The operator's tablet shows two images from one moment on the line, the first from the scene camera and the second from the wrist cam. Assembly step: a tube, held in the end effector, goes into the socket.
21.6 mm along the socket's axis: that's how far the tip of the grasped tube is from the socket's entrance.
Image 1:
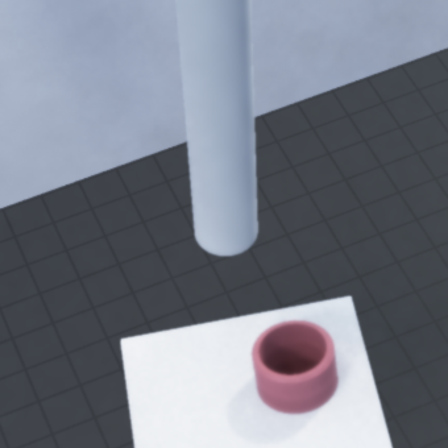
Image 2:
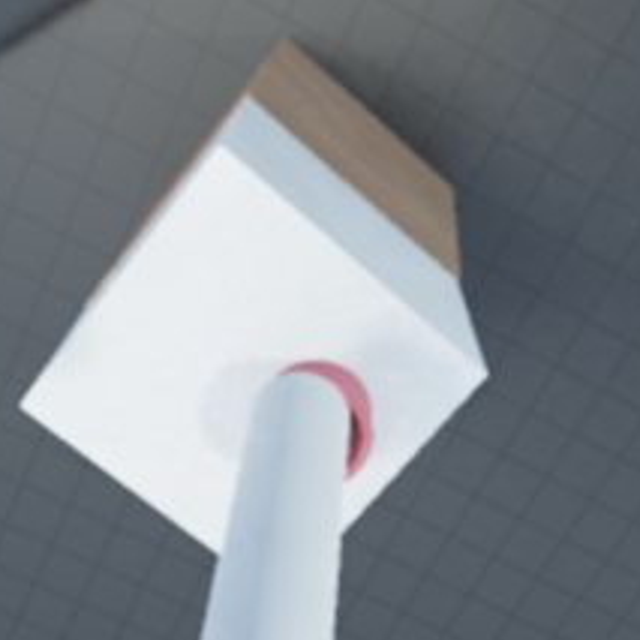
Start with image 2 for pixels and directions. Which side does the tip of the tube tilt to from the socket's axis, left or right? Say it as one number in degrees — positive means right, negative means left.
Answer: 2
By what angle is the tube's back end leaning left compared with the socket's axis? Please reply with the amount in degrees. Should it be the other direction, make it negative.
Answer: 2
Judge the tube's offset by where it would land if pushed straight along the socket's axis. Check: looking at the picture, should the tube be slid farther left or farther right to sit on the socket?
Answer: Farther right
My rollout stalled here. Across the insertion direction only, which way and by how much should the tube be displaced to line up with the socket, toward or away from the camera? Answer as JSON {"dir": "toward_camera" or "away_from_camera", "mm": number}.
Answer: {"dir": "away_from_camera", "mm": 10}
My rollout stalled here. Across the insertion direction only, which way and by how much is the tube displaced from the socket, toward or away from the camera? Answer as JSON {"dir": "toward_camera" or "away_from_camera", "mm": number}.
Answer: {"dir": "toward_camera", "mm": 10}
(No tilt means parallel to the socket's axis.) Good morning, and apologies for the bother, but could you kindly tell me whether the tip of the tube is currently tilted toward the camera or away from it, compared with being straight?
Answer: Toward
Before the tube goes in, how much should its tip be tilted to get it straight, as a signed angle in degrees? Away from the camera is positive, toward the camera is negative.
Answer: +9°
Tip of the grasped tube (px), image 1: [226, 230]
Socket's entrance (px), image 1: [292, 349]
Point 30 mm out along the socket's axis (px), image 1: [273, 212]
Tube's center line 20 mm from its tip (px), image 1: [221, 142]
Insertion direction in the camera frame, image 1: [0.07, 0.67, 0.74]
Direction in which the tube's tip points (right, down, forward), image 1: [-0.03, 0.56, 0.83]
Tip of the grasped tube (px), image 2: [299, 417]
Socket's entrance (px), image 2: [314, 437]
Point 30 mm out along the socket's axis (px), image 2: [308, 547]
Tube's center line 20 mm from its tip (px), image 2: [283, 531]
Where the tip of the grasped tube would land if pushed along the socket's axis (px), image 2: [305, 353]
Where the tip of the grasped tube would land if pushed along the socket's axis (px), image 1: [242, 326]
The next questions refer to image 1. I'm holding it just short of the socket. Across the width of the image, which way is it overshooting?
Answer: To the left.
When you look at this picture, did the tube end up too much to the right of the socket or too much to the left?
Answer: left
